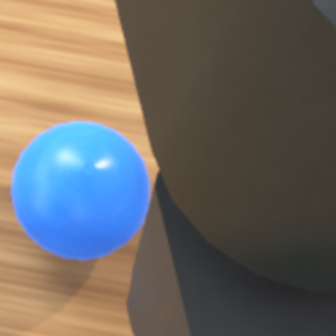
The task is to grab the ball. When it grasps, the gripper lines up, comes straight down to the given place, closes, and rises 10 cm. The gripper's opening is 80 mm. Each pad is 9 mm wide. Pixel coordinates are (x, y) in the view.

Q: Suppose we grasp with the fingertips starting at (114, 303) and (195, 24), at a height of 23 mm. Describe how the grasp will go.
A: A finger catches its edge, and pushes it aside.
